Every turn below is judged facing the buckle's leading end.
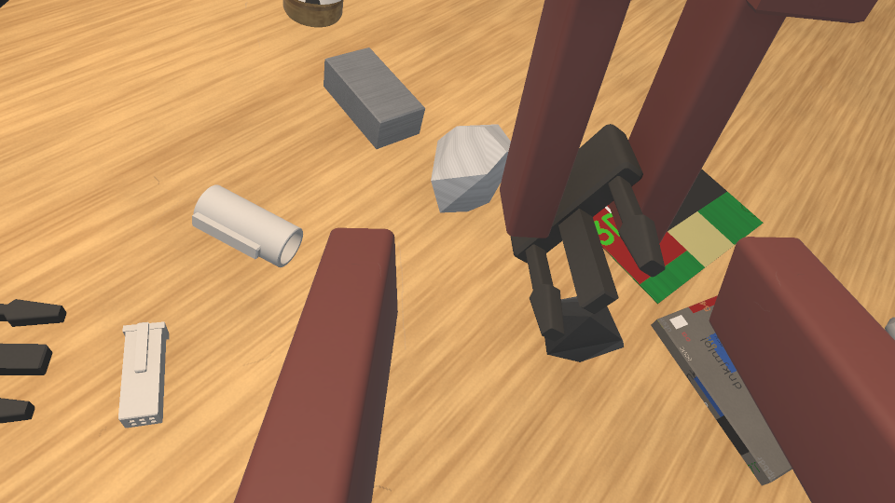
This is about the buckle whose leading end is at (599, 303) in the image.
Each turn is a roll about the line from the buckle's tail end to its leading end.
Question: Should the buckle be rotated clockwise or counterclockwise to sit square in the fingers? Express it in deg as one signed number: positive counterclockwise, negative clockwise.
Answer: 31
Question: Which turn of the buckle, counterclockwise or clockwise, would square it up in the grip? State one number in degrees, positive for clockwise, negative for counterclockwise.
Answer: -31
